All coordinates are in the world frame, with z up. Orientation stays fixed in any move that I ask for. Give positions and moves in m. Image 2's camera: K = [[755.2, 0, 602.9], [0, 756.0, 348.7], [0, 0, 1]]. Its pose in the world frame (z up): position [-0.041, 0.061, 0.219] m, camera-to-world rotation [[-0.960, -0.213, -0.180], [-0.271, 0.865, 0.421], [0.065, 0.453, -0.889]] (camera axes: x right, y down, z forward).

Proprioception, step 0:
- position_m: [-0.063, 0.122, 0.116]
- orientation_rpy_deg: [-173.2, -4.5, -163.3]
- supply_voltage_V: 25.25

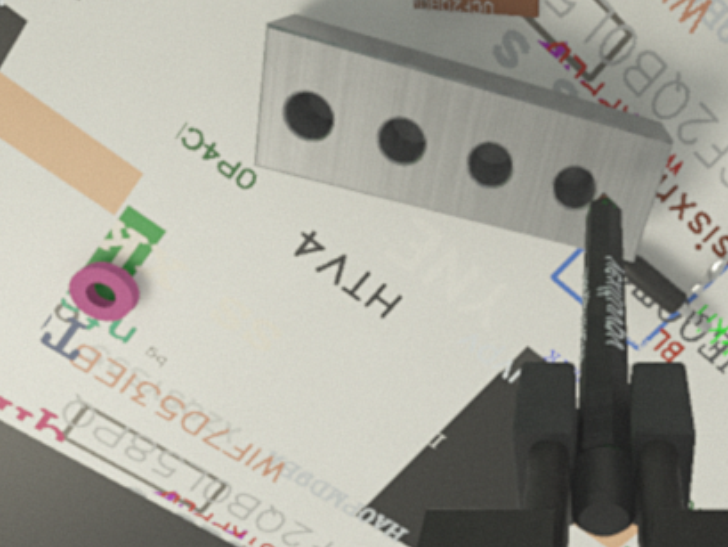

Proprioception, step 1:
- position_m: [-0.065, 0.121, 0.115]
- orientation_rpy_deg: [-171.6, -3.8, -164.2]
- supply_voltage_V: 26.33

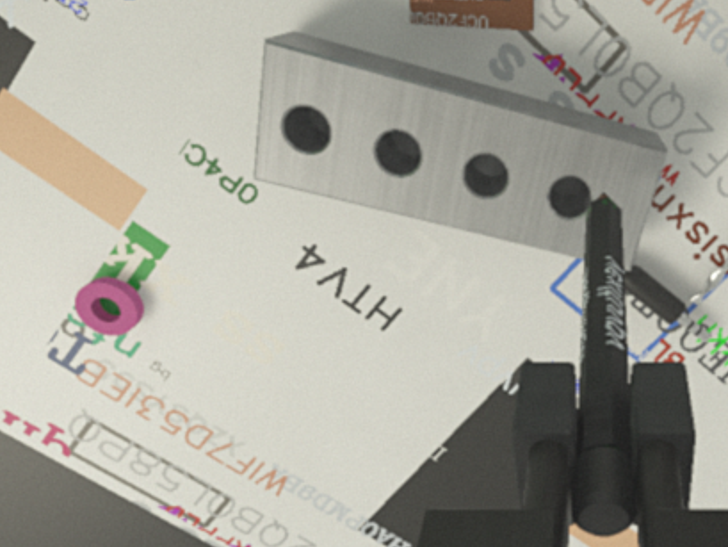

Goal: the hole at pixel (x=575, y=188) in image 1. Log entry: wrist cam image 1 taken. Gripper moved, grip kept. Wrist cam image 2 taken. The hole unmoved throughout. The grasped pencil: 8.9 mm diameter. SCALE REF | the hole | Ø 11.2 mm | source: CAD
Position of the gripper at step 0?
[-0.063, 0.122, 0.116]
